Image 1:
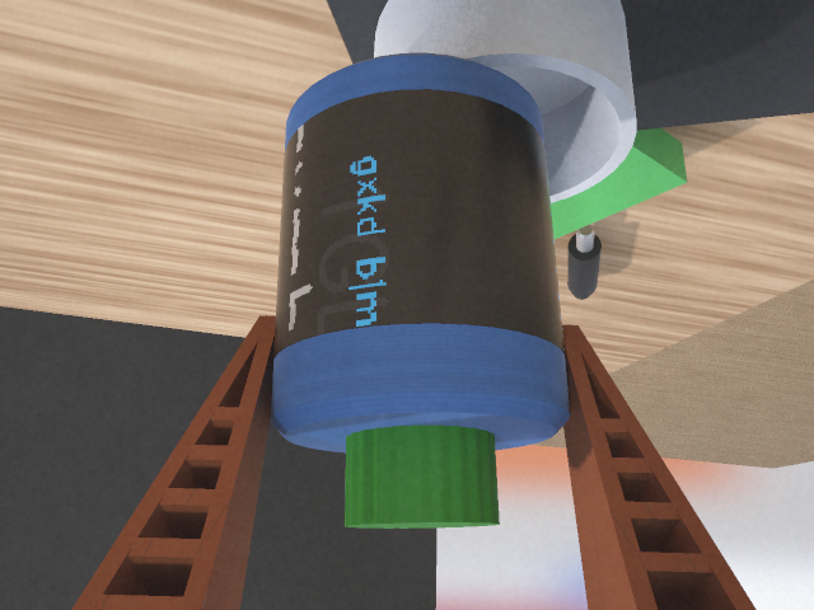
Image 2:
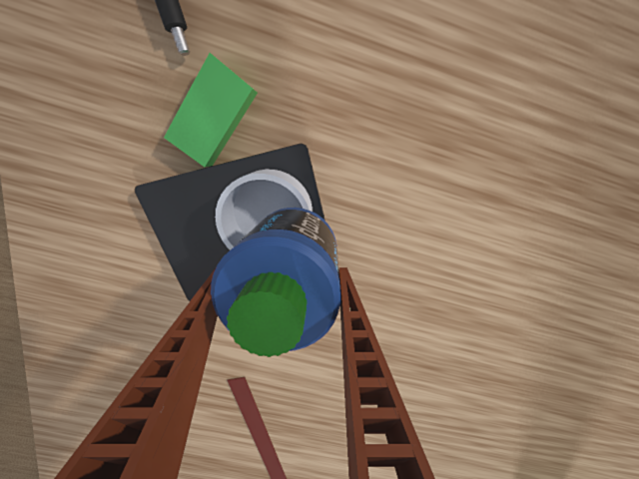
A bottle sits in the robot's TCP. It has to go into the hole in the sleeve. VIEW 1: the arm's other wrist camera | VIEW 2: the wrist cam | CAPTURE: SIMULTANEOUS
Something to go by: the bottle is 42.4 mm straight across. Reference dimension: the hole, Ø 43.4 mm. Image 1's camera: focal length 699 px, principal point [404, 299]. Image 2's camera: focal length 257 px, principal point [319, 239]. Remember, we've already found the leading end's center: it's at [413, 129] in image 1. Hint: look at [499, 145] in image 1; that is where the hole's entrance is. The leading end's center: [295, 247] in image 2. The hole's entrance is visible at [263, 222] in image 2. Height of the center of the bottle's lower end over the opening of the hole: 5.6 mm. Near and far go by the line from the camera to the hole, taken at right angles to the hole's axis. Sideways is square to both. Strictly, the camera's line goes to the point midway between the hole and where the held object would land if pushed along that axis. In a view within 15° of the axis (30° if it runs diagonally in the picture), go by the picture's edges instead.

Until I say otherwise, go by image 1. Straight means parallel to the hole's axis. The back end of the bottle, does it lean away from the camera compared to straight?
Yes

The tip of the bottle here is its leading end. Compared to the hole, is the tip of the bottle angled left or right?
Left.

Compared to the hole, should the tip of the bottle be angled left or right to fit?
Right.

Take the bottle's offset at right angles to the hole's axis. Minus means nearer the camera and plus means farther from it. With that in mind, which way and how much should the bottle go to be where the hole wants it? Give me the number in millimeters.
+13 mm

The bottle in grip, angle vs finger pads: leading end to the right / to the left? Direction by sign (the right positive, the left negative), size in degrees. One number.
-2
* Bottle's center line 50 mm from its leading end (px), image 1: [419, 426]
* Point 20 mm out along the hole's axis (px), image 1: [501, 241]
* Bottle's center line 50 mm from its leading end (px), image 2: [274, 299]
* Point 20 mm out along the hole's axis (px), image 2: [254, 235]
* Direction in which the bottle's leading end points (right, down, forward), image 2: [0.04, -0.31, 0.95]
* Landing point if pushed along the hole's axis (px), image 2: [296, 243]
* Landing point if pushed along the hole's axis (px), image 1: [414, 102]

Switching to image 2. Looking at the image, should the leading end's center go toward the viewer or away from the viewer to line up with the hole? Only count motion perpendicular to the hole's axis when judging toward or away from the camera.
Toward
